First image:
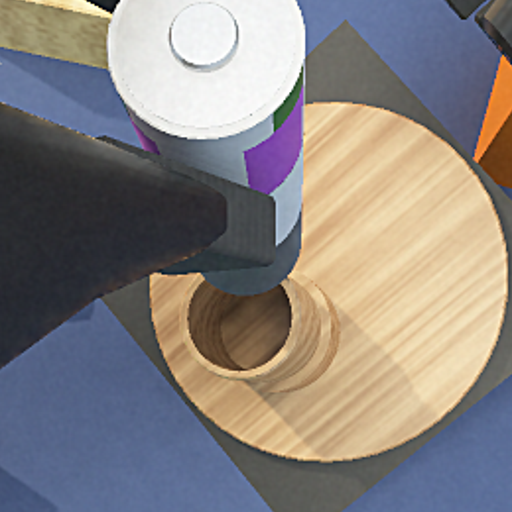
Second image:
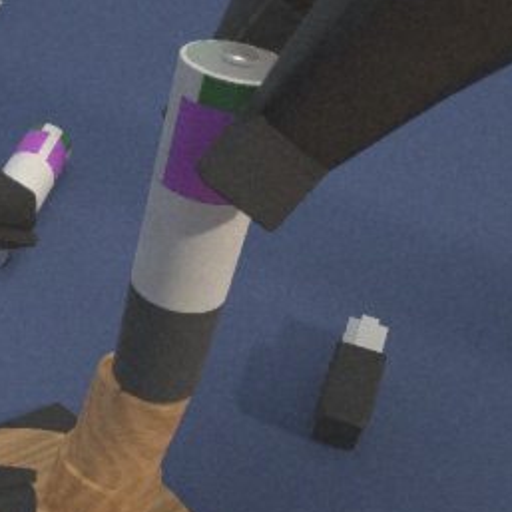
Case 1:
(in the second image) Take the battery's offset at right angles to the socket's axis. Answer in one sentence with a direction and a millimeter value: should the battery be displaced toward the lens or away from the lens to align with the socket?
It should be displaced 12.0 mm away from the lens.

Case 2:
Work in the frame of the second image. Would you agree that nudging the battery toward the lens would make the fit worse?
Yes

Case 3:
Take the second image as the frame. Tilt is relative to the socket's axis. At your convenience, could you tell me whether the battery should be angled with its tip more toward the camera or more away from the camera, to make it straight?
Toward

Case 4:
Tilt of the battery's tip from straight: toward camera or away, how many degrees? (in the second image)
Away, 9°

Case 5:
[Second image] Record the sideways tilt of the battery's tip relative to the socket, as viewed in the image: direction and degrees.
Right, 6°
